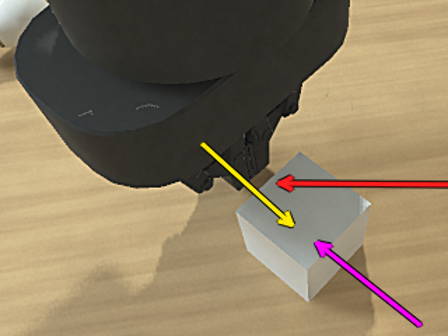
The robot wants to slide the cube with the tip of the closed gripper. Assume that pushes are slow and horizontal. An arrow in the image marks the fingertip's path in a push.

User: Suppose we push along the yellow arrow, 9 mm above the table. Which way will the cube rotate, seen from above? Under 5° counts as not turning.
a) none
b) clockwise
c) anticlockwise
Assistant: a
